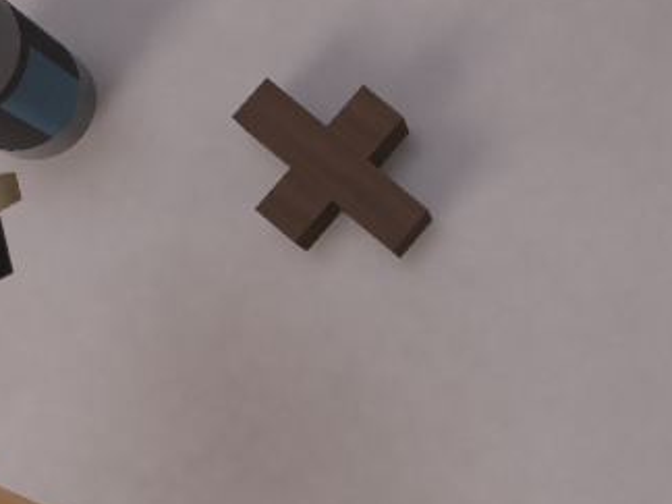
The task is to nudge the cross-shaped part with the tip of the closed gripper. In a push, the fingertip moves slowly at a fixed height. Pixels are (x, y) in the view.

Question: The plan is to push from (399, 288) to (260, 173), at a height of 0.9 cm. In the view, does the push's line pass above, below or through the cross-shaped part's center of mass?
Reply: Below it

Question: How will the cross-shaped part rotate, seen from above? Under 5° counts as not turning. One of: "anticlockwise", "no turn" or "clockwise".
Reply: clockwise
